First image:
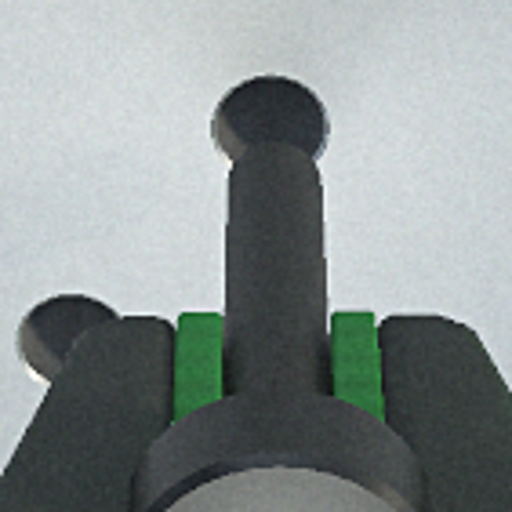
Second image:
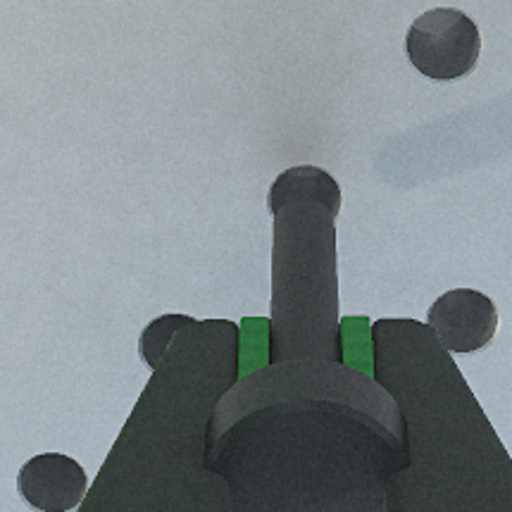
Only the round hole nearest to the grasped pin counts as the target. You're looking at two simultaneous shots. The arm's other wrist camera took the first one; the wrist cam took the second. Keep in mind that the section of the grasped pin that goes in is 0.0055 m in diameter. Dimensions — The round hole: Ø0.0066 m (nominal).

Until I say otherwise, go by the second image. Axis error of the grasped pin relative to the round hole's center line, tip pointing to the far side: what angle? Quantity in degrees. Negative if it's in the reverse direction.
-2
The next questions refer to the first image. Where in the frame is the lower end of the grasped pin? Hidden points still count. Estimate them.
(274, 181)
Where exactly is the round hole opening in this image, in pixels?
(270, 129)
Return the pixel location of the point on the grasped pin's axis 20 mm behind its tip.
(276, 340)
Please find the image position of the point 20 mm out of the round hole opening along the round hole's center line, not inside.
(272, 289)
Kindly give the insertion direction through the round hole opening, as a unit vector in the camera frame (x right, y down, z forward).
[-0.01, -0.44, 0.90]
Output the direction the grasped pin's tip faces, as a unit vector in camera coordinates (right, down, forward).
[0.00, -0.41, 0.91]
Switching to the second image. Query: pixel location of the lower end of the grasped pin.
(303, 224)
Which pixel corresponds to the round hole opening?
(305, 201)
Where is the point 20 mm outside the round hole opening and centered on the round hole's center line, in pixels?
(307, 289)
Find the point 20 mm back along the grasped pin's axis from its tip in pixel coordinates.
(305, 328)
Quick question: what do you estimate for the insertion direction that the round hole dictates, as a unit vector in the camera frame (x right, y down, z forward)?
[0.00, -0.37, 0.93]
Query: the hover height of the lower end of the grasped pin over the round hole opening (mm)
6.4 mm
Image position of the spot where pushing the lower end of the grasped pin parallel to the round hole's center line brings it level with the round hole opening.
(303, 198)
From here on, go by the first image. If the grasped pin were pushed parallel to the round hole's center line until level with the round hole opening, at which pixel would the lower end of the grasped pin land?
(273, 133)
